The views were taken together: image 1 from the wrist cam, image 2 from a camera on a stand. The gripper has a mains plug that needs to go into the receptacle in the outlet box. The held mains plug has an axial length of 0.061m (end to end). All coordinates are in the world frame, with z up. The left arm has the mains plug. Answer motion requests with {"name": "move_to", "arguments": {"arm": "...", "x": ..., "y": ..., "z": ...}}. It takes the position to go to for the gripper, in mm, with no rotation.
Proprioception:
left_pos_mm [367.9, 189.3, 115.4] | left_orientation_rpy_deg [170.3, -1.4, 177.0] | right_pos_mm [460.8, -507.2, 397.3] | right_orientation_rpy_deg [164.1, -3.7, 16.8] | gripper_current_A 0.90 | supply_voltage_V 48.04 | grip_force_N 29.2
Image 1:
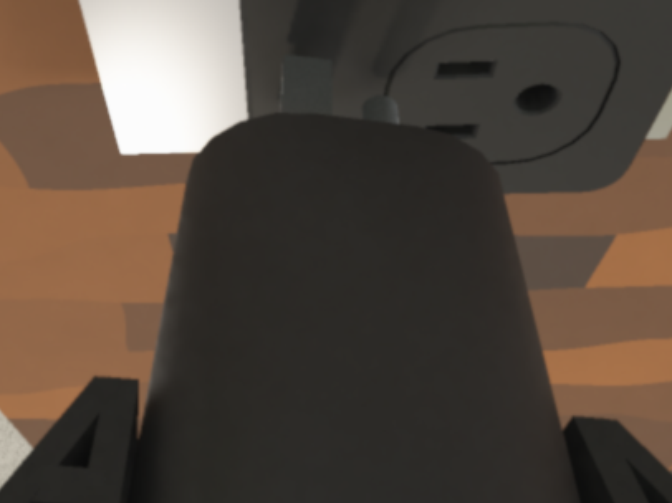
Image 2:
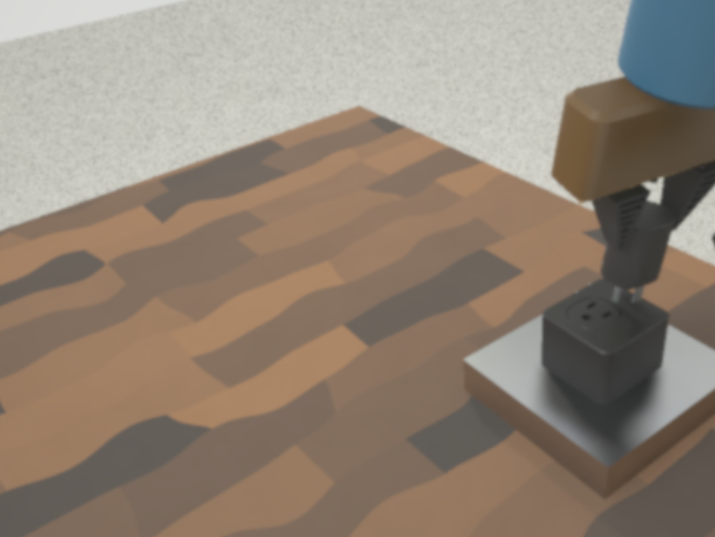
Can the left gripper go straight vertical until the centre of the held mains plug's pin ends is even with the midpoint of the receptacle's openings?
{"name": "move_to", "arguments": {"arm": "left", "x": 367.9, "y": 189.3, "z": 112.9}}
